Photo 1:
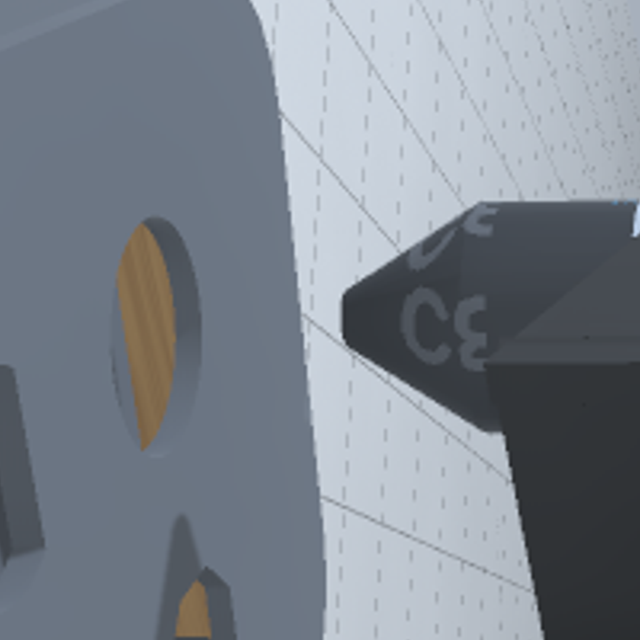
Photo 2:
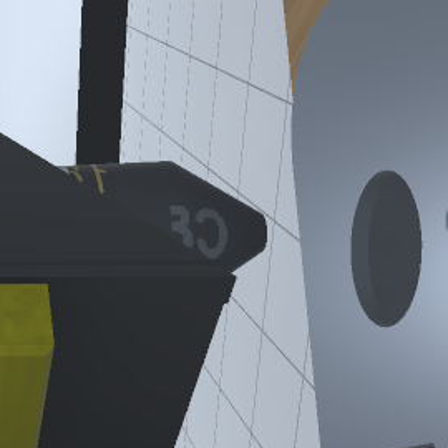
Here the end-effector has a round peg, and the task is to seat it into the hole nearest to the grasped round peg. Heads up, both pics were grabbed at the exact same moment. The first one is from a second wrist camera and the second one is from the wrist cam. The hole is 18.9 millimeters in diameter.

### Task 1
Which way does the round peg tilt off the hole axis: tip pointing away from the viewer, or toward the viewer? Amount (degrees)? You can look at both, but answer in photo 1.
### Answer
Away, 2 degrees

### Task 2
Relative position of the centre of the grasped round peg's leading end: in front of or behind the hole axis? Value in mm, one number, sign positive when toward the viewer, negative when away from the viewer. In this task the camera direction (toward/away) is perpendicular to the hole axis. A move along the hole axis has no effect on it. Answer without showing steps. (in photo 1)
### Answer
-2

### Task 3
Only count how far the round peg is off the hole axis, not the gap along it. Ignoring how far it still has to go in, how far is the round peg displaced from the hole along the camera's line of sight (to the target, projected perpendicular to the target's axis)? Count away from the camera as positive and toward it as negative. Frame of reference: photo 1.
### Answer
+2 mm

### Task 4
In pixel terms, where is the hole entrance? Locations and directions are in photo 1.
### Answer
(159, 337)

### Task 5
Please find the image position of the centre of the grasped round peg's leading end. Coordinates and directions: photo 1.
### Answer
(348, 318)

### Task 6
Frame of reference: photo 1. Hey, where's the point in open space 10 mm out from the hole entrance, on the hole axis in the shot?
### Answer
(286, 339)

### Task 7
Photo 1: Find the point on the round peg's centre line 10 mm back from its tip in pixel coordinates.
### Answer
(473, 317)

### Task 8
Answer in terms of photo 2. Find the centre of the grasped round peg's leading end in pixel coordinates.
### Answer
(261, 232)

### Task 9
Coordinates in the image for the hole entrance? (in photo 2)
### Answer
(383, 249)

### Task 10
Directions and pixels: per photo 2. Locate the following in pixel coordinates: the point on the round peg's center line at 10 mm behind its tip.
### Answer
(179, 236)

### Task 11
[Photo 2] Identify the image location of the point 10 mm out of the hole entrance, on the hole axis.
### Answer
(301, 250)

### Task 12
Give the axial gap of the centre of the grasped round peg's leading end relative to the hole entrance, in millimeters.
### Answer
14 mm

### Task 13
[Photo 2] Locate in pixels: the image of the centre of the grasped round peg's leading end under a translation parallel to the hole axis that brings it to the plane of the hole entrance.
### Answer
(378, 230)

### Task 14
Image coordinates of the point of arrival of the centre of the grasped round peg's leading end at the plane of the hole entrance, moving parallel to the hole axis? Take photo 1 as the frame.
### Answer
(169, 315)

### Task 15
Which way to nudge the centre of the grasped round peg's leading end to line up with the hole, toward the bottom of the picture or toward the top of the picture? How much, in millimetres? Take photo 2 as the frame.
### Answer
Down, 2 mm

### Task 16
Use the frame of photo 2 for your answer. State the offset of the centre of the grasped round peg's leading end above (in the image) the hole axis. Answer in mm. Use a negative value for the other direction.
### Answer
2

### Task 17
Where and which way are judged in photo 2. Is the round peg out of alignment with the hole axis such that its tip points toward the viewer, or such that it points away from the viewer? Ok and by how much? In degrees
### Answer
Toward, 1 degree
